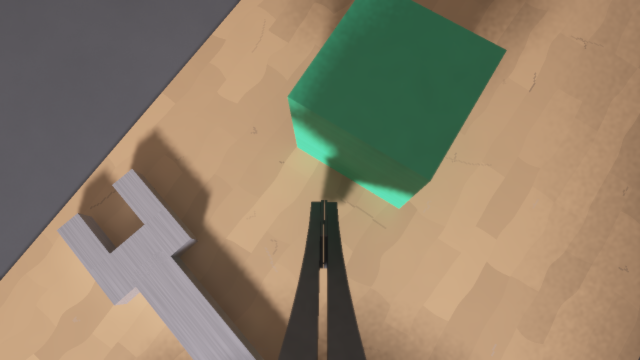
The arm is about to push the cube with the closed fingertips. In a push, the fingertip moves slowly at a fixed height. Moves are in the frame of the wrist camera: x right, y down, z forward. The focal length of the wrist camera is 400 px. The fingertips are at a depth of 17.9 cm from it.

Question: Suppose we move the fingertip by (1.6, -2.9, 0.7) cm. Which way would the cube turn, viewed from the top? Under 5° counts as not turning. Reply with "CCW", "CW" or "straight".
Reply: straight

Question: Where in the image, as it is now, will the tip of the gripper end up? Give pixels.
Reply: (358, 152)

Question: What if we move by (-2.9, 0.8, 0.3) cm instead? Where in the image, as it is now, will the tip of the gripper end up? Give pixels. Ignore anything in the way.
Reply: (259, 232)

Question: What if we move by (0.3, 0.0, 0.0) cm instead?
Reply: (331, 215)

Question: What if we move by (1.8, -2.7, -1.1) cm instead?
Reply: (366, 153)

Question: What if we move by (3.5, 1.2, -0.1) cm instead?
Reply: (403, 242)
